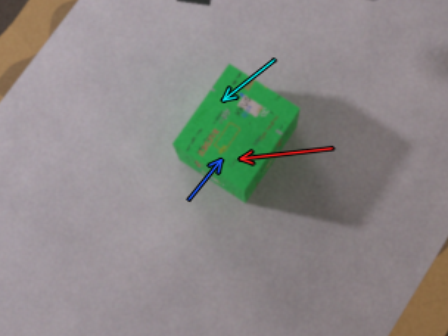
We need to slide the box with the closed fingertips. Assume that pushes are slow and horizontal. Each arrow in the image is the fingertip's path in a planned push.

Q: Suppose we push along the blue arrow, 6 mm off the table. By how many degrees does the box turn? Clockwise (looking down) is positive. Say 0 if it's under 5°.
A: 0
